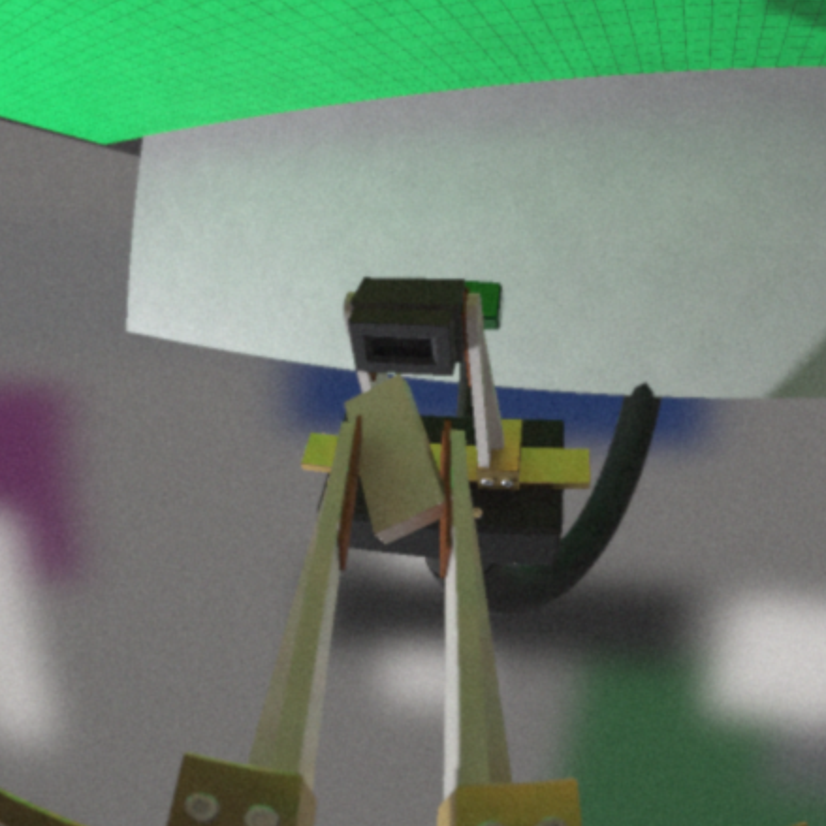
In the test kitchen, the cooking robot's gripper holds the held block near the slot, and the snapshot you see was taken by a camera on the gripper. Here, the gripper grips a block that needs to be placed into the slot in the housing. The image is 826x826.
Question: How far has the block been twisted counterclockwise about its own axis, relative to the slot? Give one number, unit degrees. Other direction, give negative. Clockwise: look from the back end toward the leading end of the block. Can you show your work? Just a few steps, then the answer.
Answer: Across its leading end, its midline runs from [349, 408] to [404, 378]
Matched to the slot, that would run from [345, 400] to [407, 387]
So it's rolled about 22° counterclockwise
So: 22
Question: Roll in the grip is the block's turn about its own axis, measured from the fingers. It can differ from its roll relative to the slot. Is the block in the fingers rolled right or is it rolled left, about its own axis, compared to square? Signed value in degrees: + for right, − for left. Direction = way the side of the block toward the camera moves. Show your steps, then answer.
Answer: Across its leading end, its midline runs from [349, 408] to [404, 378]
Square in the fingers, that would run from [345, 396] to [407, 390]
So it's rolled about 31° left
So: -31
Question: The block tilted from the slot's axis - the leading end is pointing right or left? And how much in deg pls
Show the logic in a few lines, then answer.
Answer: Leading end at [376, 393]
30 mm back along its center line: [400, 478]
If it were straight, that would be at [344, 475]
The difference has a component of 53.9 px right
At about 4.43 px/mm, that's 53.9 / 4.43 = 12.2 mm
Its back end leans asin(12.2 / 30) = 24° that way, so its leading end points left
So: 24° left
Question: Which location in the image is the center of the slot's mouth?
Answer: [400, 350]
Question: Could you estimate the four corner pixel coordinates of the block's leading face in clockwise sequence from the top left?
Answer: [344, 402], [399, 372], [408, 384], [354, 413]
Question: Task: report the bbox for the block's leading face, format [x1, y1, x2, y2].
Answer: [344, 372, 408, 413]
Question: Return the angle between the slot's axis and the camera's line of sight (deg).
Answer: 38
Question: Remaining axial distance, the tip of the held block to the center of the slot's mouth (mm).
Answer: 20.2 mm
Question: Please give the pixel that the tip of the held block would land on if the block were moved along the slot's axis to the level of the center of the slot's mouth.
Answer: [393, 350]
